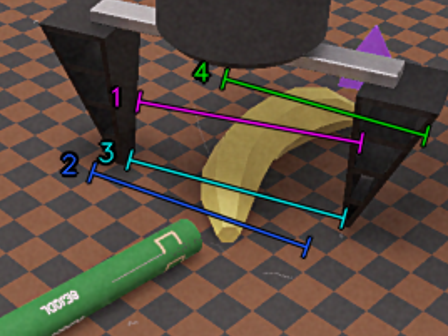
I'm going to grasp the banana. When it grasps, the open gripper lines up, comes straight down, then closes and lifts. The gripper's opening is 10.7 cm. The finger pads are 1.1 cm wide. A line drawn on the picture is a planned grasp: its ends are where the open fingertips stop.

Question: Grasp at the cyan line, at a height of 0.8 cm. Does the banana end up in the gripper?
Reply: Yes.
